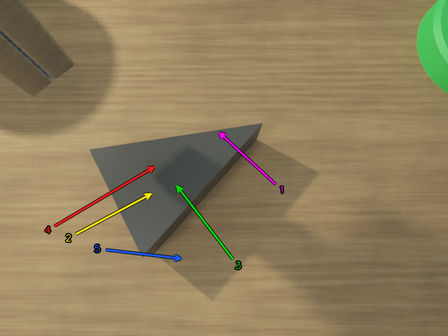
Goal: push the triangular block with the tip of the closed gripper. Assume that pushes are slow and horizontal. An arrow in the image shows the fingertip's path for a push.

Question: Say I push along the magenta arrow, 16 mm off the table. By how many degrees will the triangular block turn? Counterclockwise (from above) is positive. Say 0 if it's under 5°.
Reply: 26
